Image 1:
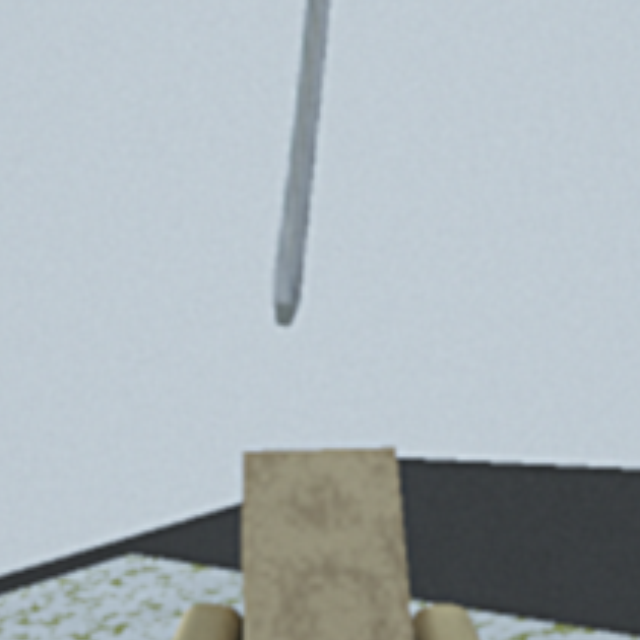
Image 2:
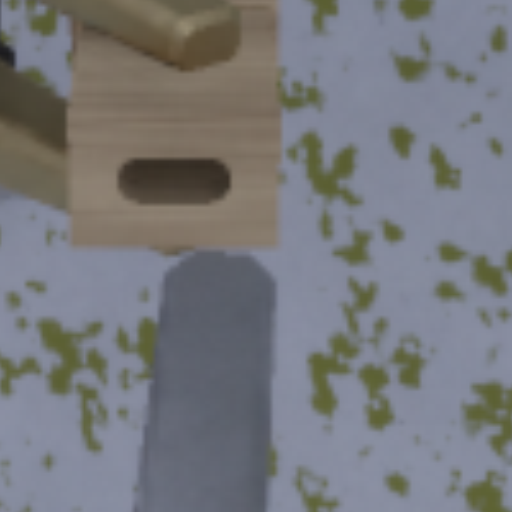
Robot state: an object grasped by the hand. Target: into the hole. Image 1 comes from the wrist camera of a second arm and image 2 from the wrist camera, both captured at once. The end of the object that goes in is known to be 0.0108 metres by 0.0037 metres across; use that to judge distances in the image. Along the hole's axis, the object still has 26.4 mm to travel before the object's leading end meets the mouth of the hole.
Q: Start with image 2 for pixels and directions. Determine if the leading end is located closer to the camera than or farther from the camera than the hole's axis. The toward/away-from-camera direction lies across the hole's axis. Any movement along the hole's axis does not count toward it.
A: closer

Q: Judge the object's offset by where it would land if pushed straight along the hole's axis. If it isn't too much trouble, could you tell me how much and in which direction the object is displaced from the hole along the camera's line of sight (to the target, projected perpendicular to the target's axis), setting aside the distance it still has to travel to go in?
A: 2.4 mm toward the camera

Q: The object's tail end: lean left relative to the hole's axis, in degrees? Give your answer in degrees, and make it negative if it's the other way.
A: 4

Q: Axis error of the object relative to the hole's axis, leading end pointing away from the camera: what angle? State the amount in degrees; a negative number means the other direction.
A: -7

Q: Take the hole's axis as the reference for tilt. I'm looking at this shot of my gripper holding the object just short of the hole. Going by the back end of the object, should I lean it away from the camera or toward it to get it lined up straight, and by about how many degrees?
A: Toward the camera, 7°
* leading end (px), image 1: (284, 315)
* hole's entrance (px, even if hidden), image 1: (314, 494)
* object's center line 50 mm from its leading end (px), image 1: (316, 23)
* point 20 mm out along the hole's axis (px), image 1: (307, 340)
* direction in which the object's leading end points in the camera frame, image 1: [-0.07, 0.83, -0.55]
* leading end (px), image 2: (221, 261)
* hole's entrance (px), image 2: (174, 180)
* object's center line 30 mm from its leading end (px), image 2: (205, 450)
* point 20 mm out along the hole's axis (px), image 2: (174, 257)
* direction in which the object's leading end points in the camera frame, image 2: [0.09, -0.48, 0.87]
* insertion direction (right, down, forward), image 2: [0.03, -0.37, 0.93]
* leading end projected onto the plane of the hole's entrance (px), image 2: (216, 159)
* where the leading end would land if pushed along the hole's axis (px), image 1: (290, 511)
